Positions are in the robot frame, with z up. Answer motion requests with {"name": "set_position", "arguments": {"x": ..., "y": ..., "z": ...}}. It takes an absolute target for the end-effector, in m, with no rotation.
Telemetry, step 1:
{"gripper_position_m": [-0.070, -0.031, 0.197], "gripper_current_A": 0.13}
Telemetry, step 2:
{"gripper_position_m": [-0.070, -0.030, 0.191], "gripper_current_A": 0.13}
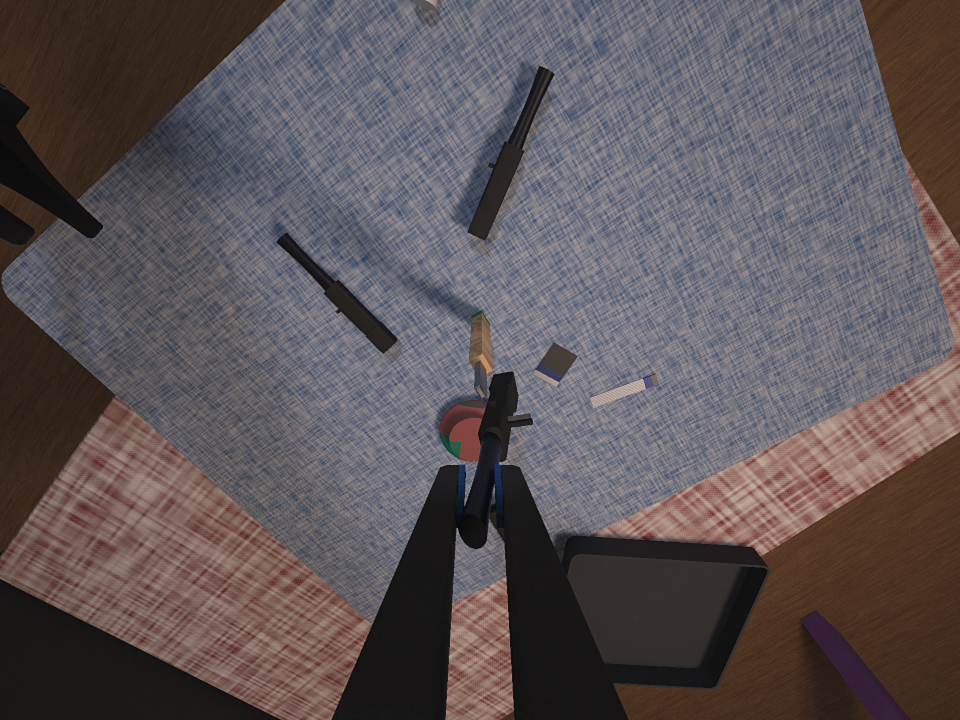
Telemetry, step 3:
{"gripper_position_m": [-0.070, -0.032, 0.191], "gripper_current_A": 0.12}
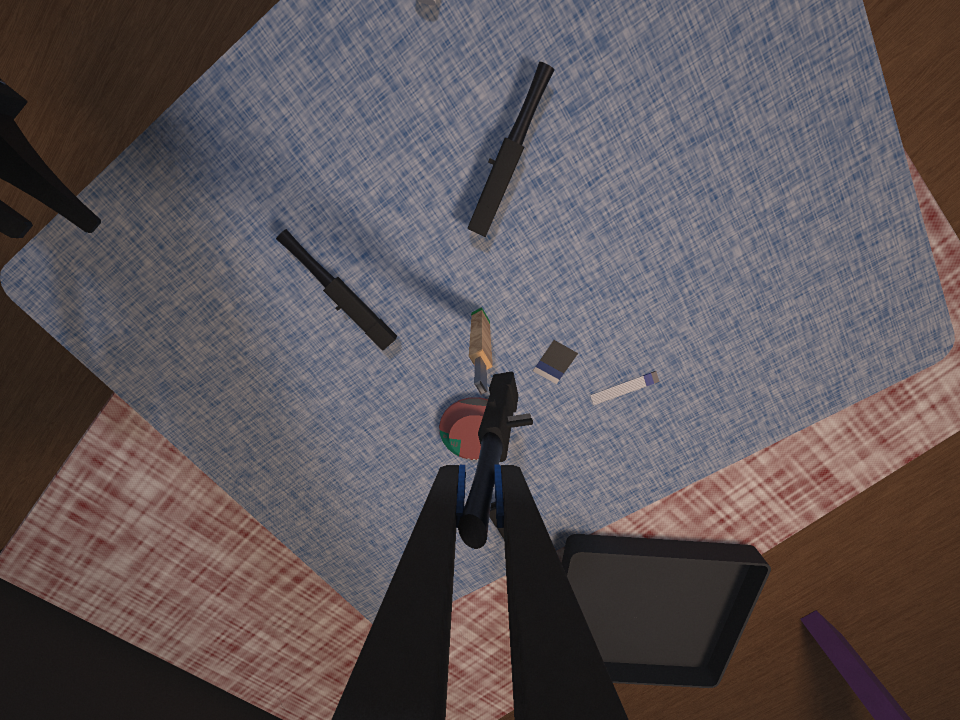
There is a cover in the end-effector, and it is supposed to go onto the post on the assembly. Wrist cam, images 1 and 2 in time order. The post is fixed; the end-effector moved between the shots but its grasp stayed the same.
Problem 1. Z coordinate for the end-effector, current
0.191 m
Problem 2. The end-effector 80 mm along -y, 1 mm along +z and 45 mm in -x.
{"name": "set_position", "arguments": {"x": -0.115, "y": -0.112, "z": 0.192}}
